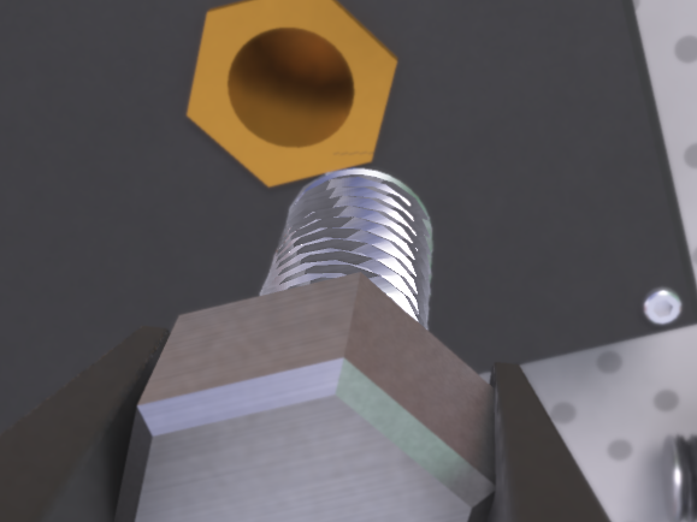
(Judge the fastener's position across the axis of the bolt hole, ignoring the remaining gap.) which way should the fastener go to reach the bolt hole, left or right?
left

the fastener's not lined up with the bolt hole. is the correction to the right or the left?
to the left

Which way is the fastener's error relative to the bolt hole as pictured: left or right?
Right
